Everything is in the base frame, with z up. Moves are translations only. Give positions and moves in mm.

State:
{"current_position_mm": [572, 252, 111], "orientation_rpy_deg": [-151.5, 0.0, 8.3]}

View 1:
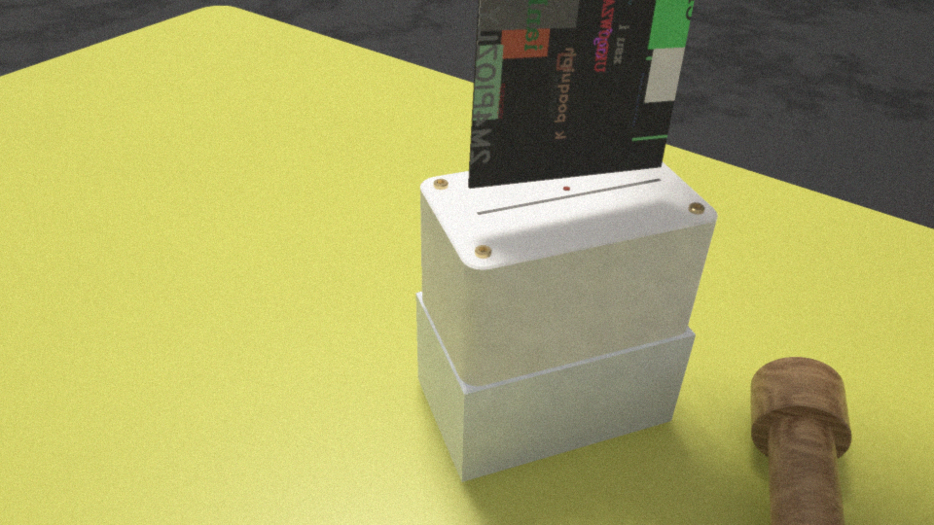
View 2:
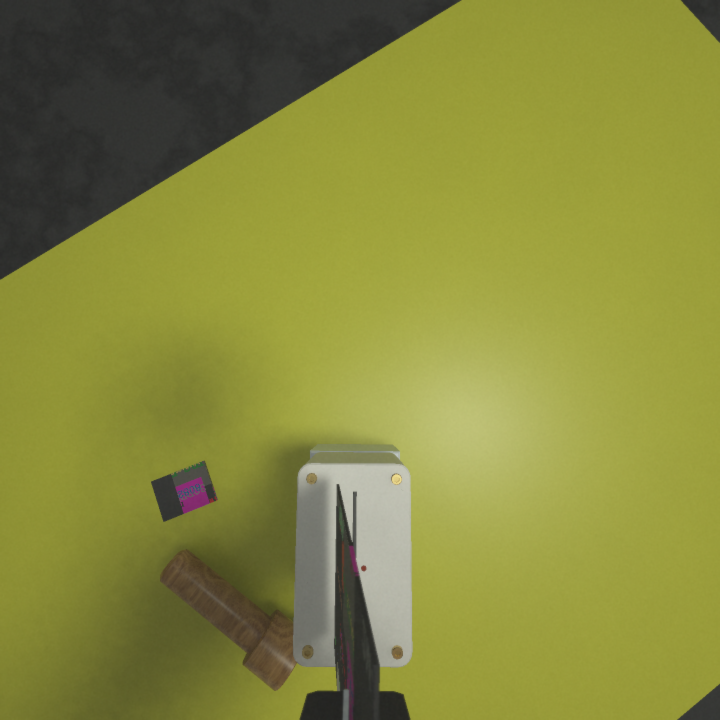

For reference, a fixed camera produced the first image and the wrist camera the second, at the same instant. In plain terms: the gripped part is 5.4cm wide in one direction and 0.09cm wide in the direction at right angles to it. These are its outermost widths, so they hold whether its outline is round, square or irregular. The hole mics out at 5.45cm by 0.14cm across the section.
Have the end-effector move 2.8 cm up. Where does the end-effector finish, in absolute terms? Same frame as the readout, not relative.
[572, 252, 139]
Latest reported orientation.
[-151.5, 0.0, 8.3]
